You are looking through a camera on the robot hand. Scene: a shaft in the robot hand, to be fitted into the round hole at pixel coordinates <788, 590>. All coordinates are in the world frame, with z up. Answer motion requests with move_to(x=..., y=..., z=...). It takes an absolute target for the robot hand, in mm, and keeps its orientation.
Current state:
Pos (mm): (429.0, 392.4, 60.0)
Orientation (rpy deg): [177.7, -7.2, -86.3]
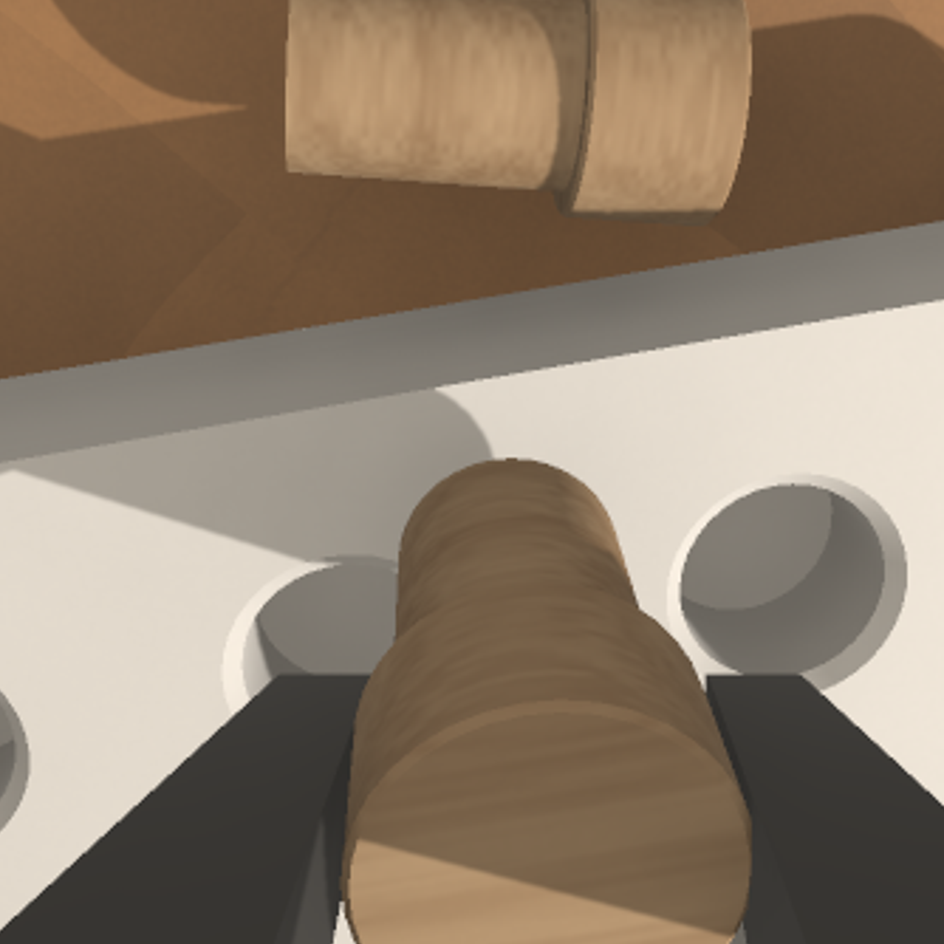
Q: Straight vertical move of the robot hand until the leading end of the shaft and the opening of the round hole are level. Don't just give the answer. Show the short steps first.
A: Now at (429.0, 392.4, 60.0)
Move by (0.0, 0.0, -8.0)
x: 429.0 + 0.0 = 429.0
y: 392.4 + 0.0 = 392.4
z: 60.0 - 8.0 = 52.0
Answer: move_to(x=429.0, y=392.4, z=52.0)

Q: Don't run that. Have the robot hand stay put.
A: move_to(x=429.0, y=392.4, z=60.0)
